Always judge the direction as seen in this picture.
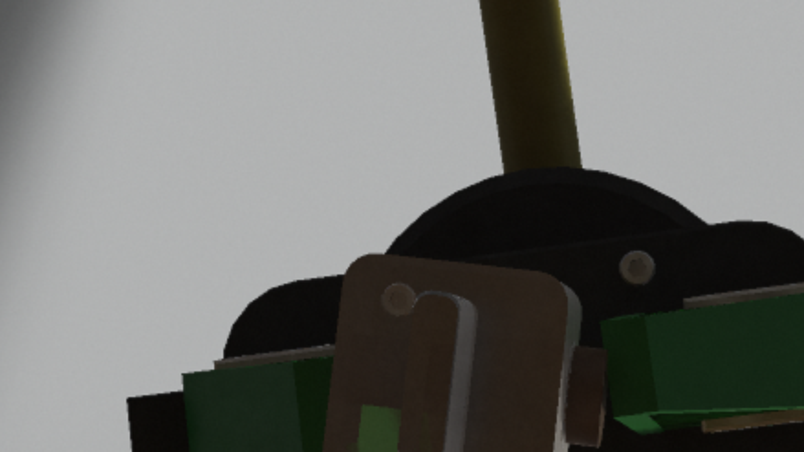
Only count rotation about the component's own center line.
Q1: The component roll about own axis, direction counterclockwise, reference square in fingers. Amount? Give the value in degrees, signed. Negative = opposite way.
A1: -13.9
